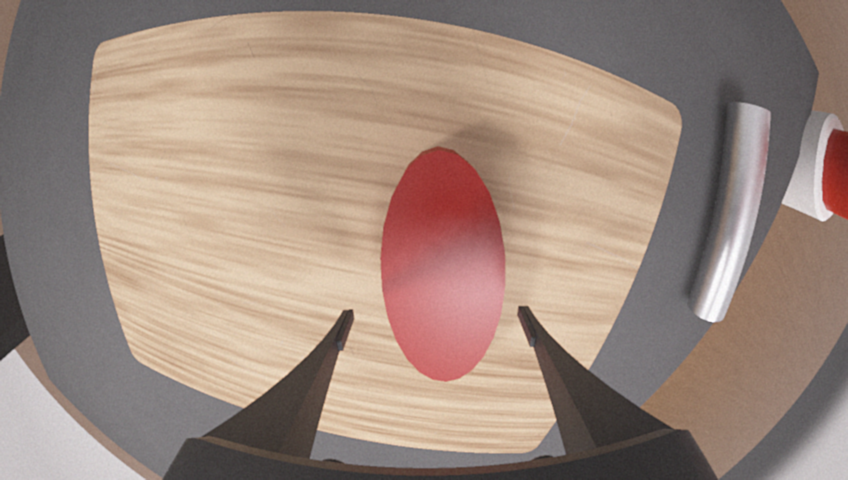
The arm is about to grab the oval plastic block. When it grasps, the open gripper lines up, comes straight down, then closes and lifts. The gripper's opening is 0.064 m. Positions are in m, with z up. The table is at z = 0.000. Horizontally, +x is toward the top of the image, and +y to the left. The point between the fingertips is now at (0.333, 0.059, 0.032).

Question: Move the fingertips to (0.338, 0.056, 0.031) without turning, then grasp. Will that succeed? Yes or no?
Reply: No
